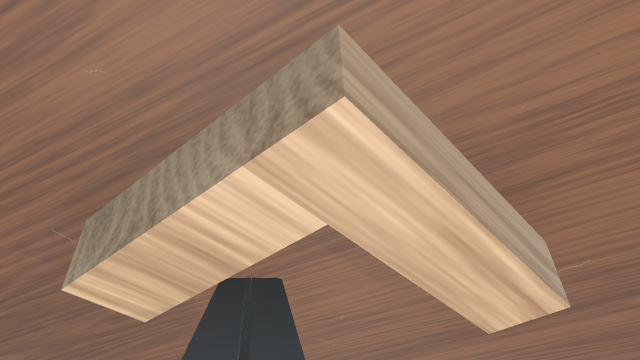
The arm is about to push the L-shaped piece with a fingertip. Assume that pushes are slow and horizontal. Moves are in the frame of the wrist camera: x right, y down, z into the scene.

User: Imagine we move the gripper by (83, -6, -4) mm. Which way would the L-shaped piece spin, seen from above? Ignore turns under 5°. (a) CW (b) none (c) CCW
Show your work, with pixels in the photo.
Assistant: The push goes from (252, 281) to (582, 260).
In the photo, it goes mostly right.
The center of mass is at (333, 216). Projected to the push's height, it's at (333, 229).
The push's line passes below the center of mass.
Pushing right, below the center of mass, turns it counterclockwise.
Answer: c
